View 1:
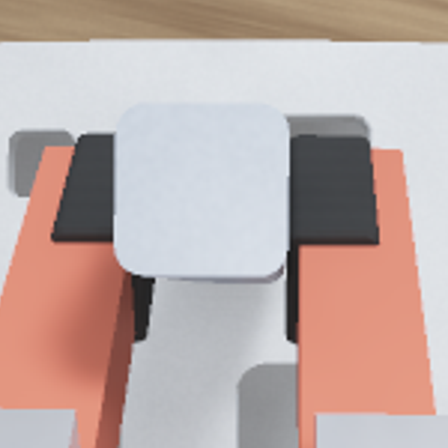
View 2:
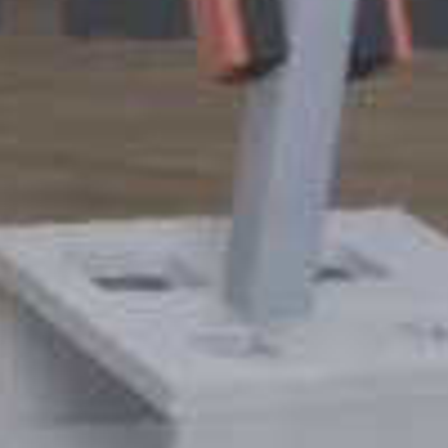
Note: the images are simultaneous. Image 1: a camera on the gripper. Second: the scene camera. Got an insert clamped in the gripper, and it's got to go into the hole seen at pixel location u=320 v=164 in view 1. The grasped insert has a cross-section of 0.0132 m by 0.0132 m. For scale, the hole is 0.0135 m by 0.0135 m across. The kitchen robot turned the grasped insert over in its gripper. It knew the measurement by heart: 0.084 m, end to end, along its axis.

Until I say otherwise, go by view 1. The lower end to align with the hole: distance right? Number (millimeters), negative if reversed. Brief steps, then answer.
Lower end at (236, 235), hole at (320, 164)
Gap along the axis ≈ 2.5 mm
Pushed straight in, it lands at (237, 236)
Its miss has a component of 83.5 px left
Scale that way ≈ 7.21 px/mm
Offset = 83.5 / 7.21 = 11.6 mm
Answer: 11.6
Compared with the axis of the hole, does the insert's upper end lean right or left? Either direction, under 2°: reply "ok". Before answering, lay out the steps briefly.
Lower end at (236, 235)
50 mm back along its center line: (220, 214)
If it were straight, that would be at (224, 207)
The difference has a component of 3.3 px left
At about 9.97 px/mm, that's 3.3 / 9.97 = 0.3 mm
Its upper end leans asin(0.3 / 50) = 0° that way
Answer: ok
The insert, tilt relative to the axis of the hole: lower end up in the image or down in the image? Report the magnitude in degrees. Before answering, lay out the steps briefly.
Lower end at (236, 235)
50 mm back along its center line: (220, 214)
If it were straight, that would be at (224, 207)
The difference has a component of 6.5 px down in the image
At about 9.94 px/mm, that's 6.5 / 9.94 = 0.7 mm
Its upper end leans asin(0.7 / 50) = 1° that way, so its lower end points up in the image
Answer: up, 1°
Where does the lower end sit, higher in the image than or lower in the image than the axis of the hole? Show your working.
Lower end at (236, 235), hole at (320, 164)
Gap along the axis ≈ 2.5 mm
Pushed straight in, it lands at (237, 236)
Its miss has a component of 72.1 px down in the image
Scale that way ≈ 7.18 px/mm
Offset = 72.1 / 7.18 = 10.0 mm
Answer: lower
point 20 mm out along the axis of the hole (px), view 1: (326, 146)
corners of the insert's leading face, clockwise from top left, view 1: (189, 186), (285, 187), (284, 283), (188, 282)
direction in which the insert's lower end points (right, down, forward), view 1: [0.00, -0.03, 1.00]
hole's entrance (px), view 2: (234, 343)
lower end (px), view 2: (265, 306)
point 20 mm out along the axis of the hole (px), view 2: (249, 236)
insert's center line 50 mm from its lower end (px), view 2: (303, 37)
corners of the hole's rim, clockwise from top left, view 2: (183, 331), (249, 327), (286, 354), (219, 358)
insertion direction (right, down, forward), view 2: [-0.09, 0.92, 0.37]
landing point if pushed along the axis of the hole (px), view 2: (263, 319)
